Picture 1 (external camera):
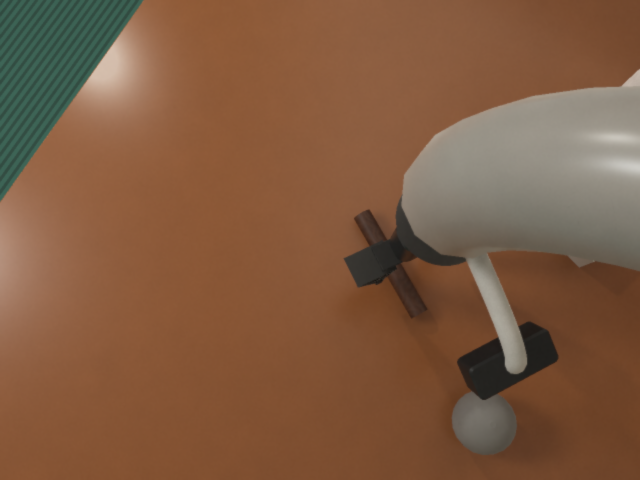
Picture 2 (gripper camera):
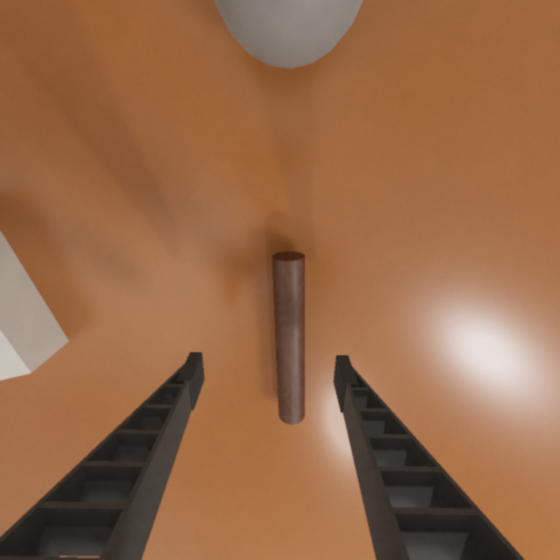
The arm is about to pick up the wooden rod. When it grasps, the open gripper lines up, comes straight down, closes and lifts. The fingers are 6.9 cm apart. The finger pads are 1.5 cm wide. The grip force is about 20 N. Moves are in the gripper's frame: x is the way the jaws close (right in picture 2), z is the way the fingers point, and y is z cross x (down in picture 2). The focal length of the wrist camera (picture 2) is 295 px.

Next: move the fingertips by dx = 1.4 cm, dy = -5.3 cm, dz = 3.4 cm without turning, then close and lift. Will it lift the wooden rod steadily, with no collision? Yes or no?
Yes

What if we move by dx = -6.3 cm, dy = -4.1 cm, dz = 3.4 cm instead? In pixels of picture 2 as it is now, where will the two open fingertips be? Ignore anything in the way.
[104, 269] and [222, 271]

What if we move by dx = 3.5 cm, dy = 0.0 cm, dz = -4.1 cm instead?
[267, 434] and [440, 437]

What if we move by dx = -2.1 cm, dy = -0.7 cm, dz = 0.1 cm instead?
[164, 353] and [295, 355]

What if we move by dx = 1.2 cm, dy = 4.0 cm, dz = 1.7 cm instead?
[234, 400] and [343, 402]
